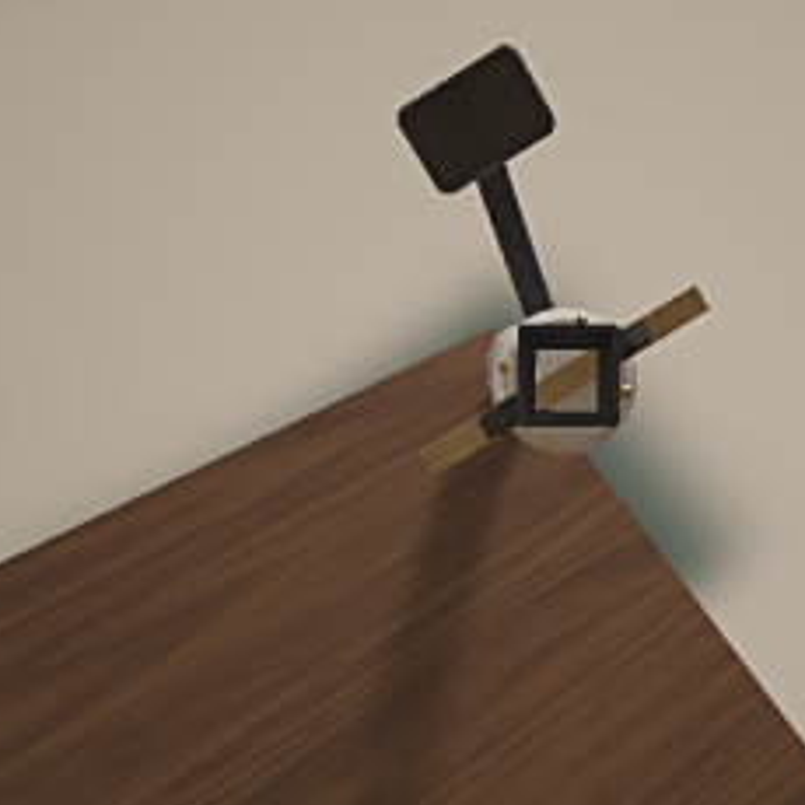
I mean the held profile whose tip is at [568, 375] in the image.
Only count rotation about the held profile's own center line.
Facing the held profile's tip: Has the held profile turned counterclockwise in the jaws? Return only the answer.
No
